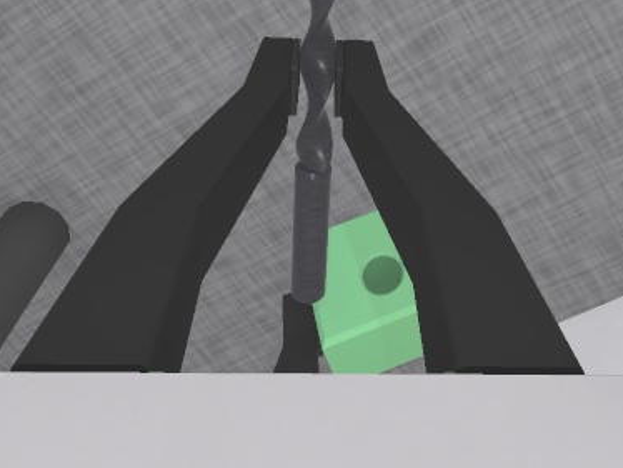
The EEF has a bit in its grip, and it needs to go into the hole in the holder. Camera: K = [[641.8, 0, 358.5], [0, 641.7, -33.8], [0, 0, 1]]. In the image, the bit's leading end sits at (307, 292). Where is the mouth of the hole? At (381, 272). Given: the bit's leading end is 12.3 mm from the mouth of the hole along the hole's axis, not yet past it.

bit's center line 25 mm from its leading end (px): (310, 226)
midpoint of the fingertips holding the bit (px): (317, 61)
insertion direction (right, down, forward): [0.19, 0.82, 0.54]
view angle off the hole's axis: 32 degrees
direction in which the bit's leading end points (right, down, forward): [-0.06, 0.95, 0.29]
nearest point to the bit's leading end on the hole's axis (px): (375, 251)
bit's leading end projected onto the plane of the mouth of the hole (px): (316, 313)
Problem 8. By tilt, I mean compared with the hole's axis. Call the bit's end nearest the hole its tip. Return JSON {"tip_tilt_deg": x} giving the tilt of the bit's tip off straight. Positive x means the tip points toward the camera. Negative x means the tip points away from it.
{"tip_tilt_deg": 11}
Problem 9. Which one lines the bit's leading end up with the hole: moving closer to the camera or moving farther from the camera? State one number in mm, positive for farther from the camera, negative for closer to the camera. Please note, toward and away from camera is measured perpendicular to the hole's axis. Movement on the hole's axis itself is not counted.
+3.5
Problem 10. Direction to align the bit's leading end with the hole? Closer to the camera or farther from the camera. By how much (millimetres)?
3.5 mm farther
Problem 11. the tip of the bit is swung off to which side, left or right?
left
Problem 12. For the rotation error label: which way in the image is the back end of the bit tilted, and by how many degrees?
Right, 19°
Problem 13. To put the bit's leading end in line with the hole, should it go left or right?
right
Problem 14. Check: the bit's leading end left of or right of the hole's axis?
left
